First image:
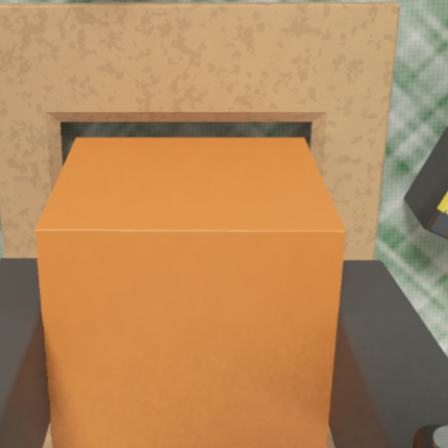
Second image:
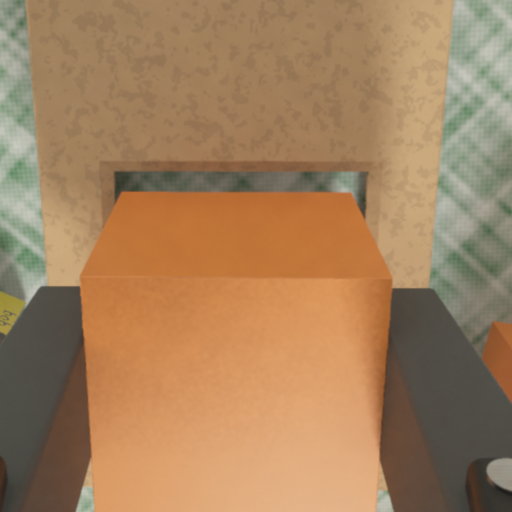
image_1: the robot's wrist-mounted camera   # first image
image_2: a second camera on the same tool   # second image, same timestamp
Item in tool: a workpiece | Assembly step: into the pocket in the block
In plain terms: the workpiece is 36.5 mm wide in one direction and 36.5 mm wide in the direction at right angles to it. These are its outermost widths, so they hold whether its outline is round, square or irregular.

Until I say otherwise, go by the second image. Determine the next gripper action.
It's lined up and straight, so slide it straight in.
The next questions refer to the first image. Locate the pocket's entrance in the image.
(185, 239)
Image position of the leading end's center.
(189, 240)
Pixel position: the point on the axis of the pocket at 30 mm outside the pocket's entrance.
(183, 332)
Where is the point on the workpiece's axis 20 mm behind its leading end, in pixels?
(189, 298)
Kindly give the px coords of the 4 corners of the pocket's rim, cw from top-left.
(58, 123), (313, 124), (299, 343), (72, 341)
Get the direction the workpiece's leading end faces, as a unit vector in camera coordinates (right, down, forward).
[0.03, -0.38, 0.92]
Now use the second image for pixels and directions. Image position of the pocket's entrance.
(239, 292)
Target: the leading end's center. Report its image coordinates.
(235, 297)
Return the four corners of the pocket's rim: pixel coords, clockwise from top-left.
(112, 173), (369, 173), (356, 401), (122, 398)
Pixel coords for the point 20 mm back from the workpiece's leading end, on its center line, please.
(235, 352)
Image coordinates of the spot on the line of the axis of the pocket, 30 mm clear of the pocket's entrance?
(240, 380)
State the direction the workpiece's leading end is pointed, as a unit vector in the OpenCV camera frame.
[0.03, -0.32, 0.95]
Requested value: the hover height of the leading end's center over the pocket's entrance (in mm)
1
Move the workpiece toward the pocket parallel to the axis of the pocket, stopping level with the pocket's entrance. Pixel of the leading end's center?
(235, 294)
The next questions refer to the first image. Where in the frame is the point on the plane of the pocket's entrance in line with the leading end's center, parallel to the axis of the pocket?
(189, 237)
